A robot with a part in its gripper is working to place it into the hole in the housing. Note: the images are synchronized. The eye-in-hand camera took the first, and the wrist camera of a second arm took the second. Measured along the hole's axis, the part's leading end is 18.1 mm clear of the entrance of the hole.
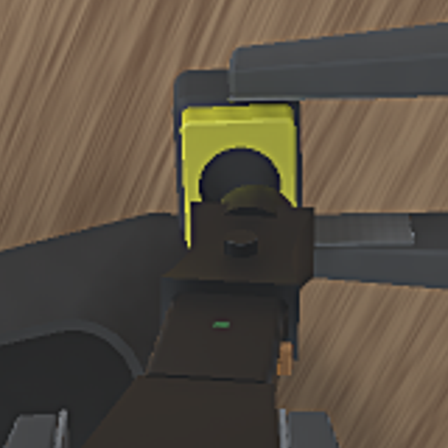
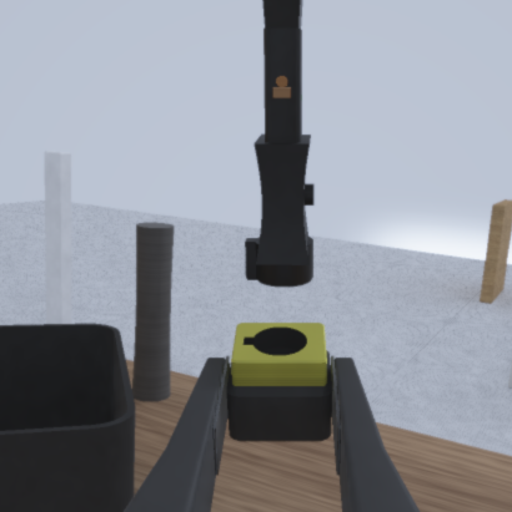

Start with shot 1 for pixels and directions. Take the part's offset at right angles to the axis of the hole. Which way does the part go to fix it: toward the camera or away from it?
Away from the camera, 1.3 mm.
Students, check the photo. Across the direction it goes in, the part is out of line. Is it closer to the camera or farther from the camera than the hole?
Closer
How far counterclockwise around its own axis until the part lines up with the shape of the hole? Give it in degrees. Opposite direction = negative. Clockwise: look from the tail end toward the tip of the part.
2
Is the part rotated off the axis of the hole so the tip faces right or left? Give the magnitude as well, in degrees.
8° right
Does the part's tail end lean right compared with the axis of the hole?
no
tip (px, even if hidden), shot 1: x=256, y=223
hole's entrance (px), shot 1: x=240, y=186
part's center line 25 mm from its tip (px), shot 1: x=236, y=297
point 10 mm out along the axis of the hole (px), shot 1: x=241, y=210
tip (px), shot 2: x=284, y=278
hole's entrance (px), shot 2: x=279, y=340
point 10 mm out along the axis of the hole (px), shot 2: x=279, y=304
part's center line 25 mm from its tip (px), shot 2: x=284, y=169
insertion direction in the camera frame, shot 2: [0.00, 0.89, 0.45]
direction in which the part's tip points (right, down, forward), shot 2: [0.00, 0.95, 0.31]
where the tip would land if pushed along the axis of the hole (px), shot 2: x=285, y=345
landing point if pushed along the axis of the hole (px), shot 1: x=253, y=178
